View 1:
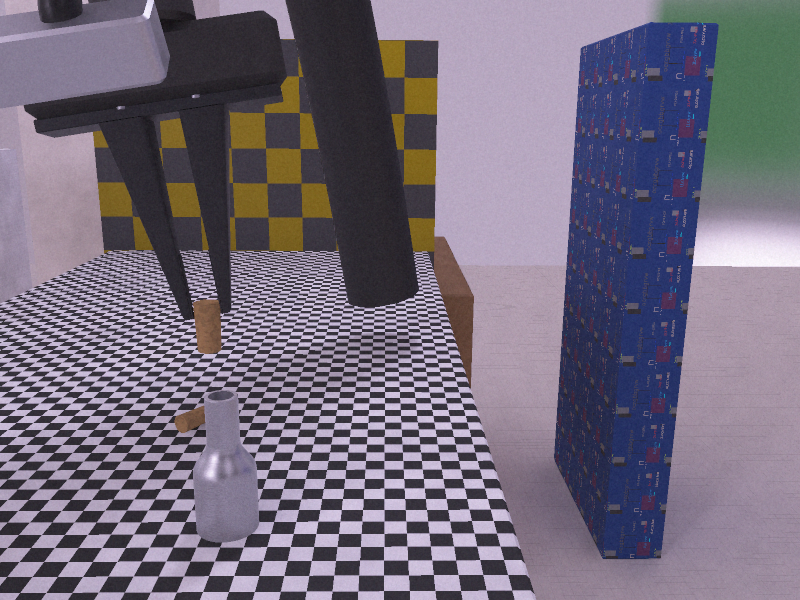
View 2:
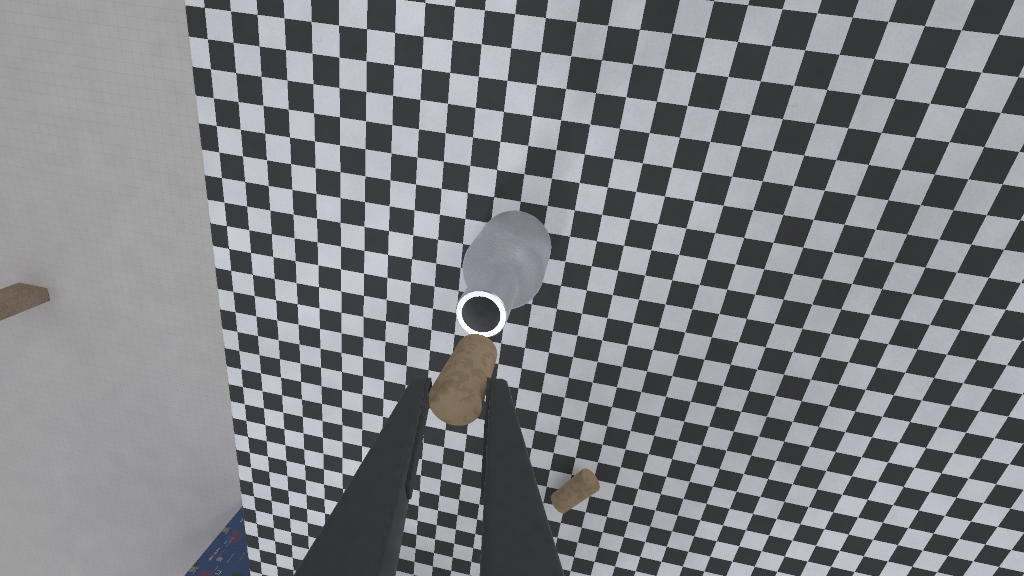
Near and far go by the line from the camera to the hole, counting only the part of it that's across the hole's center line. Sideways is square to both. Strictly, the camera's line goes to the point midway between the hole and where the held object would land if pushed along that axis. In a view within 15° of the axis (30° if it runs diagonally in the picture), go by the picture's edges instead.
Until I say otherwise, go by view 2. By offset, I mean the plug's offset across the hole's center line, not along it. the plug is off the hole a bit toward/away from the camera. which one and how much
toward, 1.8 mm
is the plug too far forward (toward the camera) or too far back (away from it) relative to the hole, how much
too far forward, 1.8 mm
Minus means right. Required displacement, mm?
3.7 mm
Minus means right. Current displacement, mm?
-3.7 mm
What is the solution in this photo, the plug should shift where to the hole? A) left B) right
A
